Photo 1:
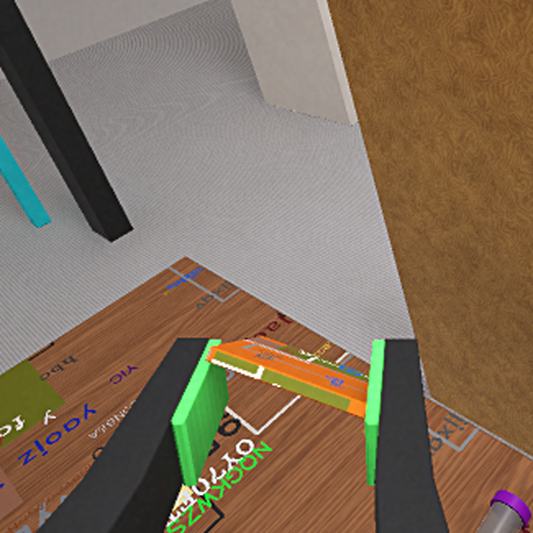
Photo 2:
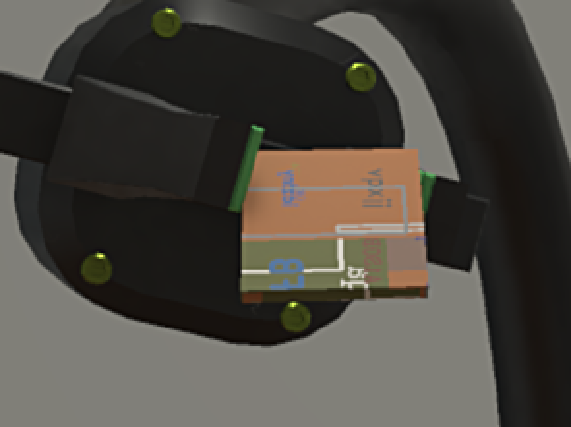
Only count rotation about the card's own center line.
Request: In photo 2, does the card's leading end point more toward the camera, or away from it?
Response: Toward
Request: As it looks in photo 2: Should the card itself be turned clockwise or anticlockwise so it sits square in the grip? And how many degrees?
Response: 19° clockwise
